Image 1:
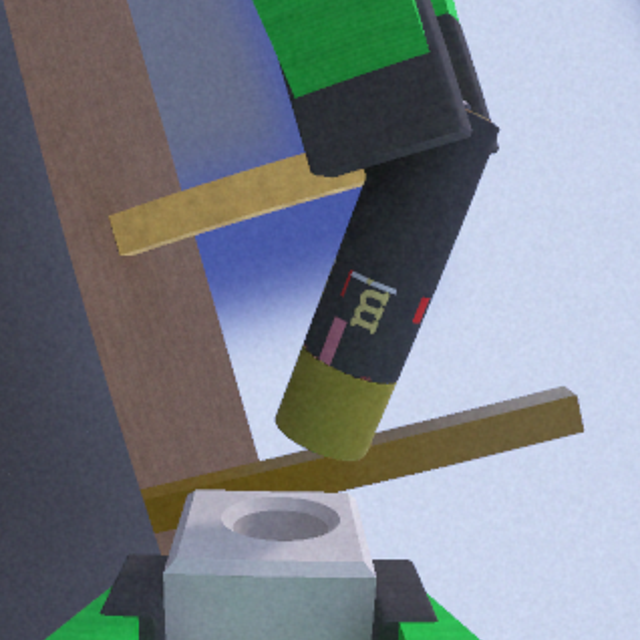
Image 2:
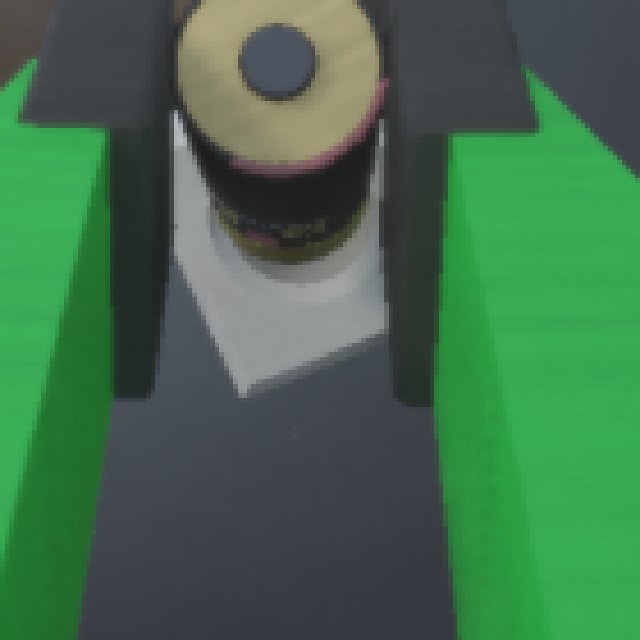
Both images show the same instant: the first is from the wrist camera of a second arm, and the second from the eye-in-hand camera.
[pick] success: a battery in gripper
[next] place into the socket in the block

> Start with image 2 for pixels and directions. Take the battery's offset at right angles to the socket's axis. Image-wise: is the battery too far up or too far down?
Too far up
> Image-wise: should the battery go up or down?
Down
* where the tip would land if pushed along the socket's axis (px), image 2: (291, 162)
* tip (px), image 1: (320, 436)
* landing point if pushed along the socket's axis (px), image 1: (316, 521)
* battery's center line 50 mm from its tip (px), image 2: (278, 65)
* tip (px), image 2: (290, 187)
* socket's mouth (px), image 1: (280, 517)
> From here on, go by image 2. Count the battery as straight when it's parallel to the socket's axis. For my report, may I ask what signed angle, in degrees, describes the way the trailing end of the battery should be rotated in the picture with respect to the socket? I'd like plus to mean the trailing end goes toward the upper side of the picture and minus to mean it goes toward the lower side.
-19.8°
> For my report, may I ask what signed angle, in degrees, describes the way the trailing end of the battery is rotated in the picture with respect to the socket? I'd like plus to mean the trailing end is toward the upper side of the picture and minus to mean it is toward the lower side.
+19.8°
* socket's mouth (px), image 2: (300, 217)
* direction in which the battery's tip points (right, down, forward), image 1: [-0.32, 0.87, 0.38]
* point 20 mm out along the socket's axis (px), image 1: (284, 388)
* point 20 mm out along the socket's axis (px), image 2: (300, 262)
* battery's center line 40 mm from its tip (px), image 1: (423, 175)
